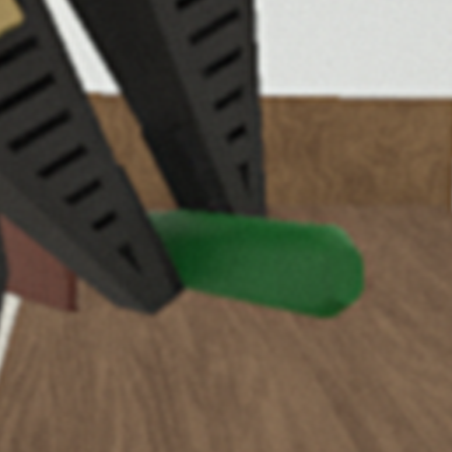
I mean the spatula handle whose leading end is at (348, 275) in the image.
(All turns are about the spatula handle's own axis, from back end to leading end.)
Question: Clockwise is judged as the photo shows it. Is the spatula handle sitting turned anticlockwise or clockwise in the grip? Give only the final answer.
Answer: clockwise
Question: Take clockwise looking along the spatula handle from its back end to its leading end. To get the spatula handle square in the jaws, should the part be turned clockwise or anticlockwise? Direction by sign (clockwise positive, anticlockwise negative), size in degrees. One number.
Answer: +27
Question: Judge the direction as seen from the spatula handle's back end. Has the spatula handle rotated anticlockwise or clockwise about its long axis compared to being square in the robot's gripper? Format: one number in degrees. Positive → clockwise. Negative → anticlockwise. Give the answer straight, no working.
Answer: -27
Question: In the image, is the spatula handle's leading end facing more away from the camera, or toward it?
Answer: toward
